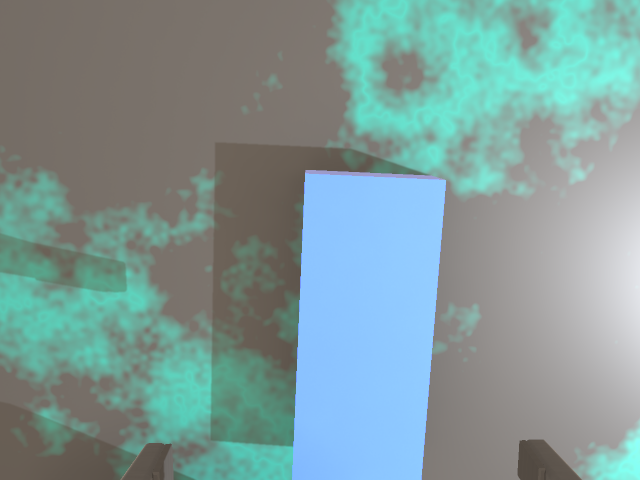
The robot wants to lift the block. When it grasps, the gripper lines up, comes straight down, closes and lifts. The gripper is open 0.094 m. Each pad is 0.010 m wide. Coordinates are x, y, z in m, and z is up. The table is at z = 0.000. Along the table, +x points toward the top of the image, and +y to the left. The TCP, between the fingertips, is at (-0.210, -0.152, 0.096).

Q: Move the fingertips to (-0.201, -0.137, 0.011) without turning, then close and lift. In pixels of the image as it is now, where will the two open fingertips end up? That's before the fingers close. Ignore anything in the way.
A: (183, 328) and (412, 327)

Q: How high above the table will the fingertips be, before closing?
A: 0.011 m

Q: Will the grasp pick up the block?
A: No.

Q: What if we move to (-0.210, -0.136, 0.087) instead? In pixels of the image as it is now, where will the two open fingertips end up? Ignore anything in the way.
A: (125, 443) and (452, 440)

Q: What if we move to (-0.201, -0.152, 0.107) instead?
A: (161, 449) and (535, 445)
